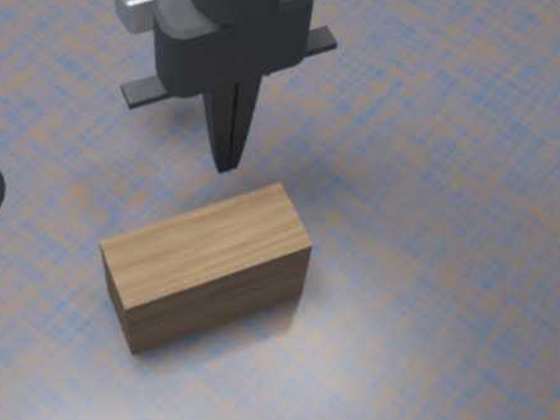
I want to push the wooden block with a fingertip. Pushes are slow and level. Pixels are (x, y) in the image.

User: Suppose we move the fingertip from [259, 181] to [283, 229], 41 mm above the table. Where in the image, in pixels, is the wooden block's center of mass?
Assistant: [205, 269]

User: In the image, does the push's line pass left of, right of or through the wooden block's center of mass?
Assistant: Right of it

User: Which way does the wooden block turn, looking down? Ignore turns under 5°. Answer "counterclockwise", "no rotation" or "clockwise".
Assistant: clockwise
